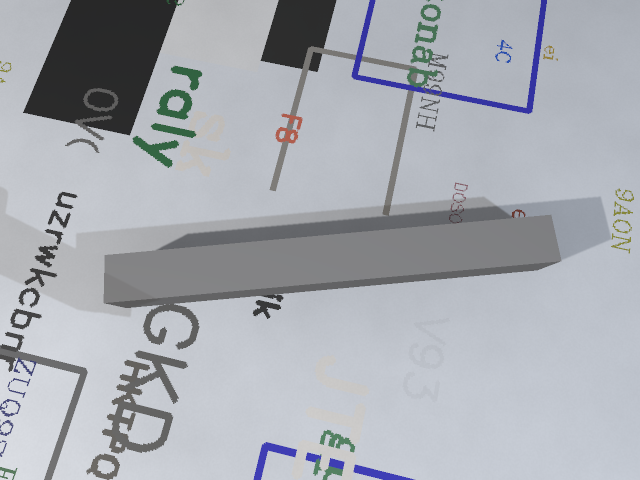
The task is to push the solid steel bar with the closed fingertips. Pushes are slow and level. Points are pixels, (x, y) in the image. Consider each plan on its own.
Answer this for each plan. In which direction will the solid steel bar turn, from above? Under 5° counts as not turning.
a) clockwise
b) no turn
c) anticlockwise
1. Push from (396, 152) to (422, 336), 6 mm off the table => a
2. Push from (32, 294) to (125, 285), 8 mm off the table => b
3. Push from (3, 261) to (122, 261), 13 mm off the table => b
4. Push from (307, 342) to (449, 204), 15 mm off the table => c
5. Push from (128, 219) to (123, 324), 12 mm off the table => c
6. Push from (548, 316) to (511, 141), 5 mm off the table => c
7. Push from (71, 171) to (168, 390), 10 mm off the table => c
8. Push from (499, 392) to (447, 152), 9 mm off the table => c
